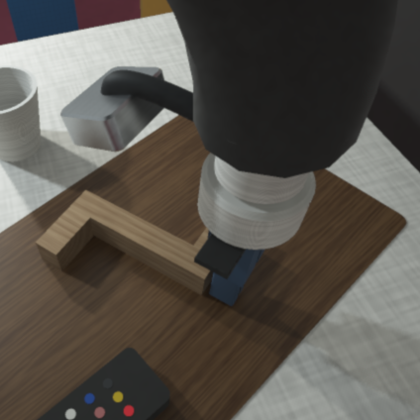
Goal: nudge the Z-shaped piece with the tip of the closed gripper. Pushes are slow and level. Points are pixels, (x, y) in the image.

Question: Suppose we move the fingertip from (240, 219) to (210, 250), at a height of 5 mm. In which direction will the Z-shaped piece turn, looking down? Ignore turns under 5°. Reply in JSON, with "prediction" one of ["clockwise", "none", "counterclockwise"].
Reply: {"prediction": "clockwise"}
